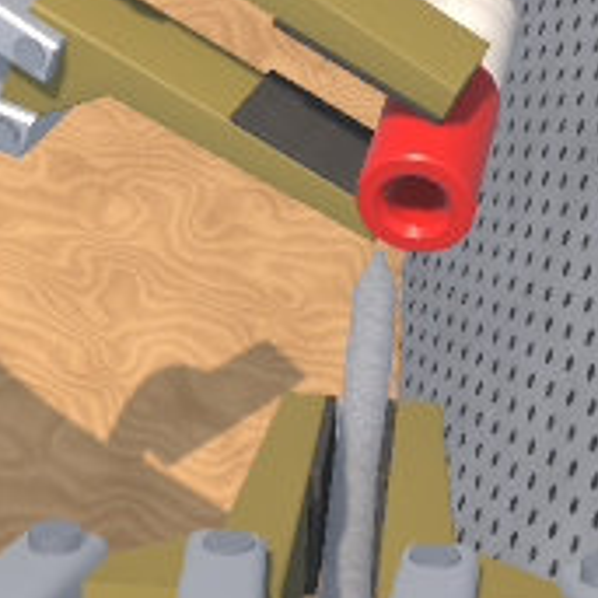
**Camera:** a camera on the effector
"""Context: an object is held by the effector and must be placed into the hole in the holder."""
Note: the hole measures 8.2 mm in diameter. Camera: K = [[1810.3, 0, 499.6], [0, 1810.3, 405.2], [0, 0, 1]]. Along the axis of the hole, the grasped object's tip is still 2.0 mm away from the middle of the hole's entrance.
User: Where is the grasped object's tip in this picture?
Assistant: (379, 249)
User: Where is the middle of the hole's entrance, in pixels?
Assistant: (414, 206)
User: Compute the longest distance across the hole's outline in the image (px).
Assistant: 63
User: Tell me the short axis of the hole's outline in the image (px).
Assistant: 50
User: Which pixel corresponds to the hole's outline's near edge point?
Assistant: (421, 182)
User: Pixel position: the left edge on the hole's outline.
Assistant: (384, 197)
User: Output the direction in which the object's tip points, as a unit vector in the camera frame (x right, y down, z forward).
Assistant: [0.02, -0.71, 0.71]
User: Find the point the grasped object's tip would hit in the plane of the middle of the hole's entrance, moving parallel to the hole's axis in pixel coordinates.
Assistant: (382, 240)
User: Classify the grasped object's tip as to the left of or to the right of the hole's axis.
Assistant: left
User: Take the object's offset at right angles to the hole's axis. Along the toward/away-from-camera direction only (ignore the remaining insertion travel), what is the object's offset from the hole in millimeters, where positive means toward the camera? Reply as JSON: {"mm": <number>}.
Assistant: {"mm": -6.9}
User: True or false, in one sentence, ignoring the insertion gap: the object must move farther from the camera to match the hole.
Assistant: False, it must not move farther from the camera.
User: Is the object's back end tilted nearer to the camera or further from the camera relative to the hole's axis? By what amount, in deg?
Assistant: 0.4 degrees further
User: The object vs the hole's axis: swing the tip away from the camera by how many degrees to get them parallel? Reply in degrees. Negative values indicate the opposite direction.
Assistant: 0.4
